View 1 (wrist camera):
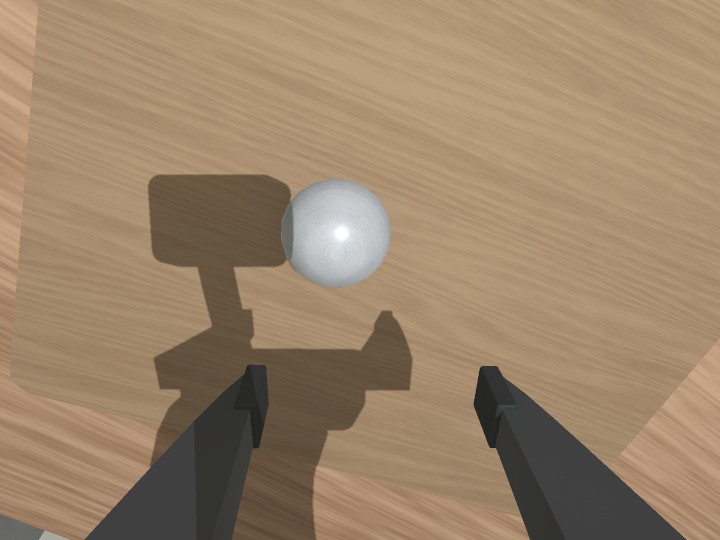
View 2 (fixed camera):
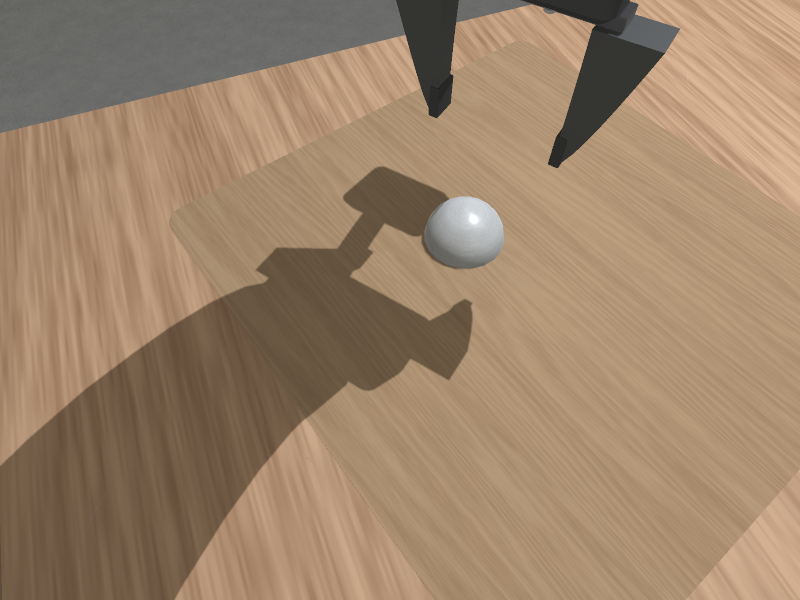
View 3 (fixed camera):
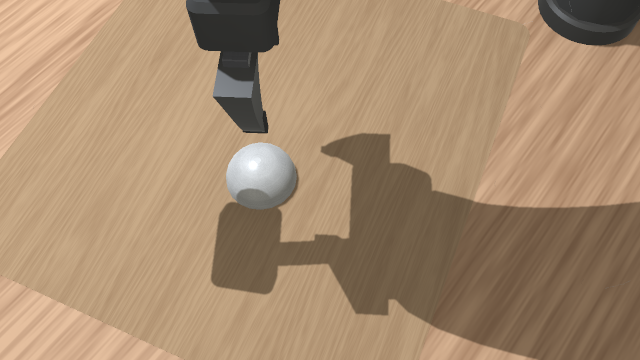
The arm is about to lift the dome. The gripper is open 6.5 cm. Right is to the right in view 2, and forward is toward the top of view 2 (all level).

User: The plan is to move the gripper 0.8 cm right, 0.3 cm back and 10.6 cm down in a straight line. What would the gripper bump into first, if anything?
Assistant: The dome
